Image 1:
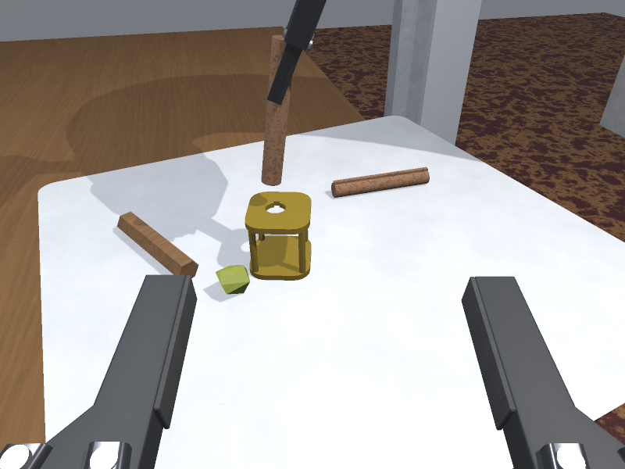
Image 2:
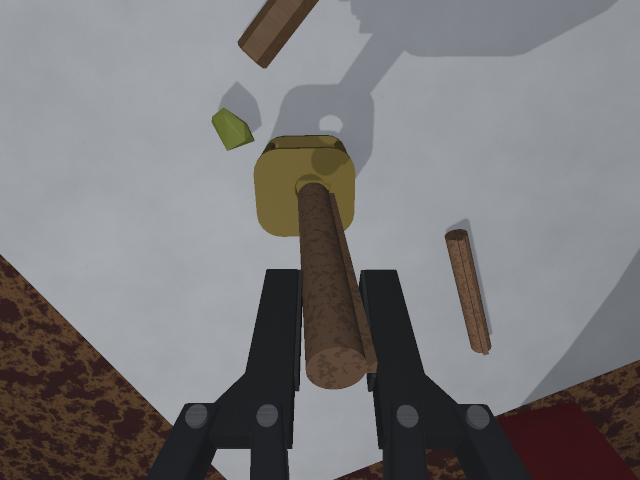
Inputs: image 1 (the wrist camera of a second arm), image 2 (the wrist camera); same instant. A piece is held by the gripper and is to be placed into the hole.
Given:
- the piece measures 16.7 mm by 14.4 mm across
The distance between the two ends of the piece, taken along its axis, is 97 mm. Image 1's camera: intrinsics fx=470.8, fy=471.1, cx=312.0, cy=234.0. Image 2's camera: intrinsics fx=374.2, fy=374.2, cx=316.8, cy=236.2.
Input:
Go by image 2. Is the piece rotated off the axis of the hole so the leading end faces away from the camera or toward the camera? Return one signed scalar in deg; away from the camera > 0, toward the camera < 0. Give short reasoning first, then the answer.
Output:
If it were straight, the piece would be seen about 17° from end-on
It's seen about 25° from end-on
Its rear end leans 25 - 17 = 8° away from the camera, so its leading end points toward the camera
Answer: -8
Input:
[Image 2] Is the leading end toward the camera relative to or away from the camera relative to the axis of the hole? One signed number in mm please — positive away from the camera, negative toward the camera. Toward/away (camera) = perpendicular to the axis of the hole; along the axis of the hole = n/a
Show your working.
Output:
Image 2: leading end at (313, 197), hole at (310, 189)
Image 1: leading end at (271, 181), hole at (275, 207)
Let g be the gap along the axis, d the offset away from image 2's camera, and s the offset to the right in image 2
s ≈ 1.4 mm
In image 2 it looks 3.5 mm out along the axis: 0.27 g + 0.96 d - 0.01 s = 3.5
In image 1 it looks 18.7 mm out along the axis: 0.85 g - 0.06 d + 0.52 s = 18.7
Solving: g = 21.0 mm, d = -2.2 mm
Answer: -2.2
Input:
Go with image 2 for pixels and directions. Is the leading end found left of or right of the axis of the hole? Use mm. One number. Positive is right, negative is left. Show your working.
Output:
Leading end at (313, 197), hole at (310, 189)
Gap along the axis ≈ 21.0 mm
Pushed straight in, it lands at (312, 184)
Its miss has a component of 2.7 px right
Scale that way ≈ 1.97 px/mm
Offset = 2.7 / 1.97 = 1.4 mm
Answer: +1.4
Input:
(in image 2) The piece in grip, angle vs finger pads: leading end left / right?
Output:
left
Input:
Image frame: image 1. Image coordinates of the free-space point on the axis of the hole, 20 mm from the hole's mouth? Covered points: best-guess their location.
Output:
(274, 183)
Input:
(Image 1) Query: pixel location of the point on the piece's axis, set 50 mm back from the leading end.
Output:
(277, 113)
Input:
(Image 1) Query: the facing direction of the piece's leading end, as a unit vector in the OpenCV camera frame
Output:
[-0.13, 0.83, 0.54]
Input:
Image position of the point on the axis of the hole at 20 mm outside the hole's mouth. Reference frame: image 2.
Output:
(310, 201)
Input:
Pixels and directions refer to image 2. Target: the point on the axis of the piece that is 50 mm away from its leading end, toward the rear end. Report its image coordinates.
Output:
(321, 257)
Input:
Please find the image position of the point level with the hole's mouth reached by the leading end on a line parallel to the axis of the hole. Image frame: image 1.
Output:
(272, 206)
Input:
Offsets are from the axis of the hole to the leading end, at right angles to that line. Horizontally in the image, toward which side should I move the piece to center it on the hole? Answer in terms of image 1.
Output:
The right.
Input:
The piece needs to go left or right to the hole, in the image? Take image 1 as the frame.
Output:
Right
